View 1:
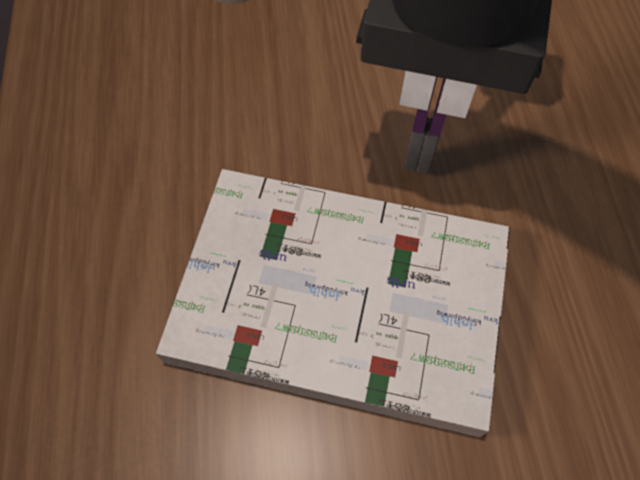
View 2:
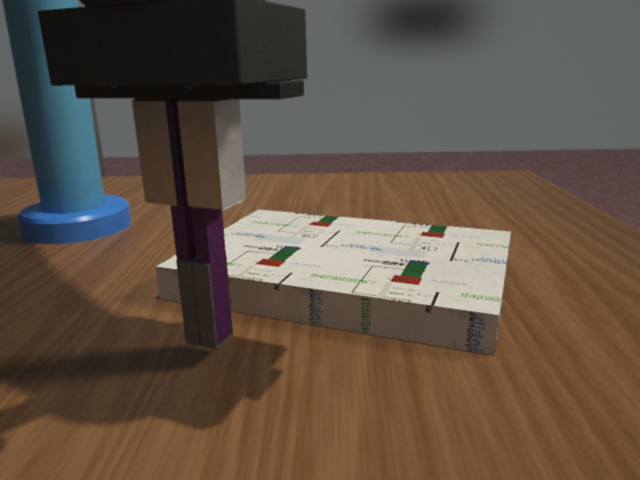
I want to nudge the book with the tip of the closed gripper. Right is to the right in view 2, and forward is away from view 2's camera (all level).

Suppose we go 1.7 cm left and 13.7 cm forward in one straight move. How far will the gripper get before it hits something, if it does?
About 4.2 cm
